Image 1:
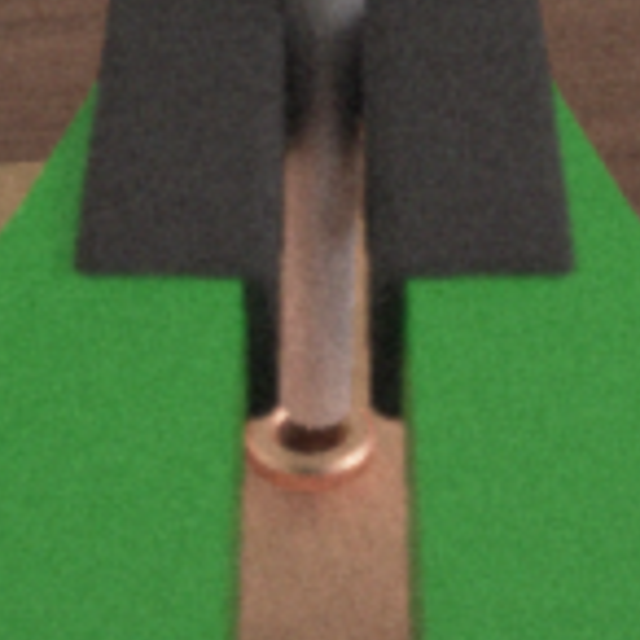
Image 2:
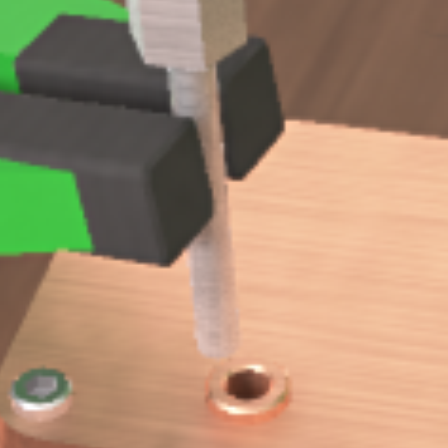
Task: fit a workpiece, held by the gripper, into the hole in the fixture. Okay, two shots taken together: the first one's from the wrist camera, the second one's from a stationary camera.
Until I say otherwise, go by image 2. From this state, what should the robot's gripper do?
Swing the workpiece's rear end 2° to the right, pivoting on its tip. Shift the workpiece 2.6 mm to the right and 1.0 mm toward the viewer. Then push it straight in.
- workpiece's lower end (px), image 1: (315, 406)
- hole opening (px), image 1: (309, 428)
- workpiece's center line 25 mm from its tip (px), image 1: (323, 67)
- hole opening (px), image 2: (247, 382)
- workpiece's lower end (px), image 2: (219, 345)
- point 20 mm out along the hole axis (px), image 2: (241, 226)
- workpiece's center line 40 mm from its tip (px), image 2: (186, 10)
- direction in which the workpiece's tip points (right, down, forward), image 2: [0.03, 0.79, 0.61]
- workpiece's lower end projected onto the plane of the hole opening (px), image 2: (220, 376)
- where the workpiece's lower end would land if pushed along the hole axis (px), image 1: (315, 456)
